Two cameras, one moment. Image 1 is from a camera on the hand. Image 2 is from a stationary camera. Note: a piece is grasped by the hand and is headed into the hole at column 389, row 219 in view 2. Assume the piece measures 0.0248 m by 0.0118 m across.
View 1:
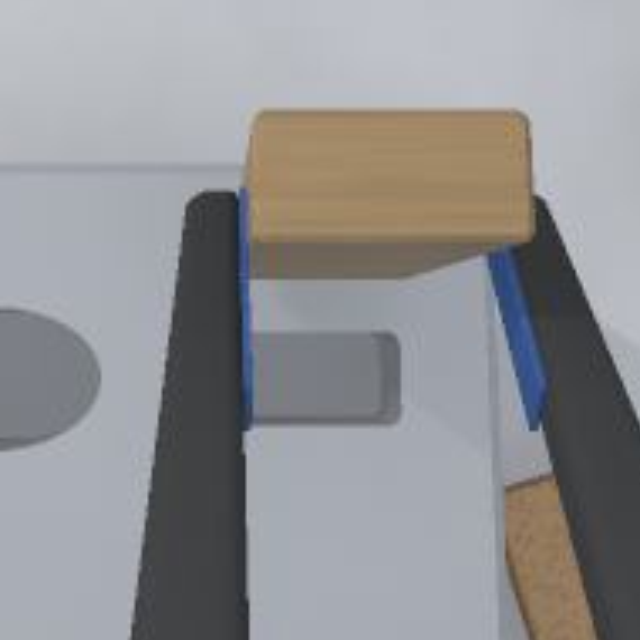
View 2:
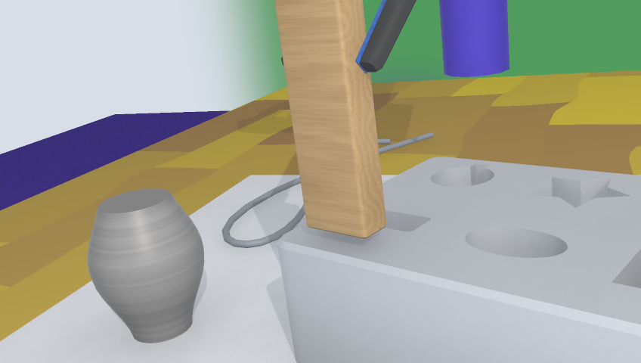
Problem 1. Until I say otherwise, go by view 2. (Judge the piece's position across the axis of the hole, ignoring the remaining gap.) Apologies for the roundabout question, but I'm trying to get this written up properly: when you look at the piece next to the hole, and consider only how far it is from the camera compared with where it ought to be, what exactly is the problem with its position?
It's too close to the camera
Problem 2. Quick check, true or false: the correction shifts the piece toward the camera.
False
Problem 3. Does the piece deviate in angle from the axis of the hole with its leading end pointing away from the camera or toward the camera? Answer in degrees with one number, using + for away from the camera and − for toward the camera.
0
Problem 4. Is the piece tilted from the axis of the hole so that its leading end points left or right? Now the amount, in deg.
0 degrees
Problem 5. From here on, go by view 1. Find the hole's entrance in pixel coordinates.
(309, 378)
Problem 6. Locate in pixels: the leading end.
(324, 238)
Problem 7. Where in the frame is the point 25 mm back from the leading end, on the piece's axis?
(340, 223)
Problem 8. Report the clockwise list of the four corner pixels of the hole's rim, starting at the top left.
(218, 331), (399, 331), (402, 426), (218, 426)
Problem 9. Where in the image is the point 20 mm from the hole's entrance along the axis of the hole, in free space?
(320, 383)
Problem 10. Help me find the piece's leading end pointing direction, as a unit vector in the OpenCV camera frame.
[0.00, 0.20, 0.98]
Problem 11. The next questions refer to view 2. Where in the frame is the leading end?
(346, 227)
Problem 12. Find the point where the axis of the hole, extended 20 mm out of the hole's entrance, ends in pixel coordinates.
(383, 163)
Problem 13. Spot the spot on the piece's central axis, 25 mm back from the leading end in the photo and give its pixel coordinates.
(336, 151)
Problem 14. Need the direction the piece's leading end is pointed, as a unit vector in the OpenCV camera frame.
[0.13, 0.95, 0.30]
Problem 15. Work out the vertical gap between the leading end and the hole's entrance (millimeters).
4.4
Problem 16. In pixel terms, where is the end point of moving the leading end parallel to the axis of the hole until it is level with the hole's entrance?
(347, 239)
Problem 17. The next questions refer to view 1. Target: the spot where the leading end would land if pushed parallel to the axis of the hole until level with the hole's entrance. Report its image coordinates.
(321, 240)
